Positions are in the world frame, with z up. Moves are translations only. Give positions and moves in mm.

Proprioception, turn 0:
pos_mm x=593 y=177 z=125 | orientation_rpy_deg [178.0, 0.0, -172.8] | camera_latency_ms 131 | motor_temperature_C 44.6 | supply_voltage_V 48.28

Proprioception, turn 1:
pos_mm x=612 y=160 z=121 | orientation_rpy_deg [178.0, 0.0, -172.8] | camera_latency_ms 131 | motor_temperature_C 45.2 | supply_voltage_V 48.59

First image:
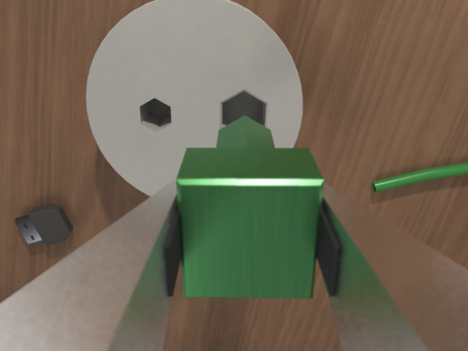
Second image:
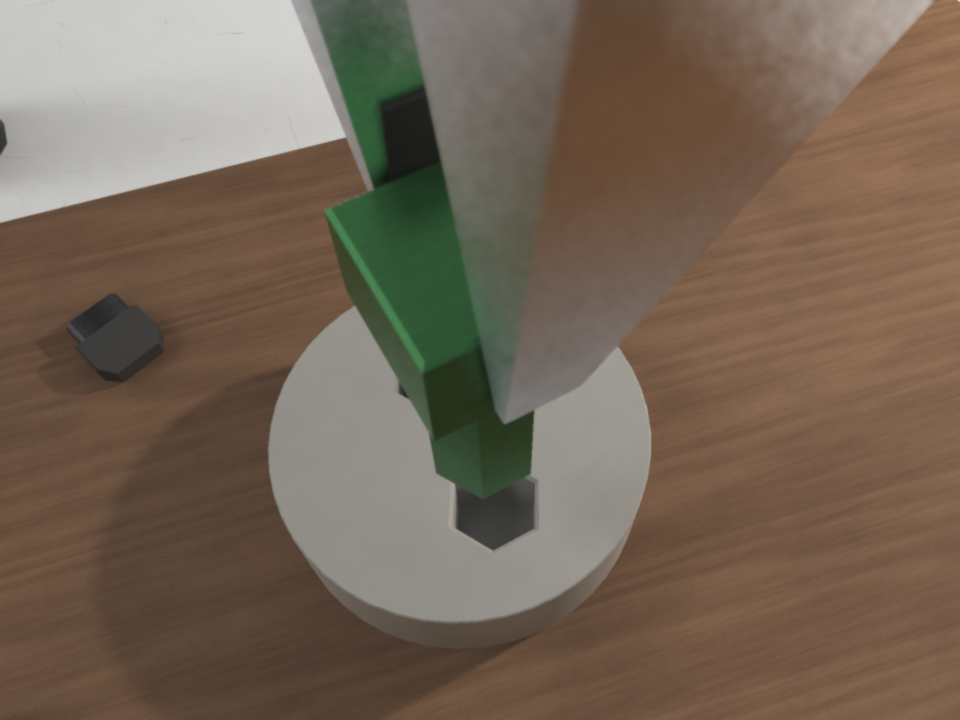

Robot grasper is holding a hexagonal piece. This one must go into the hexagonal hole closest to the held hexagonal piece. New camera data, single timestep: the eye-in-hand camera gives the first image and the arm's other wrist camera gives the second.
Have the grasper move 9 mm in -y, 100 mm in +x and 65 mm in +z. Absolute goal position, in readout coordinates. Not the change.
x=712 y=151 z=186
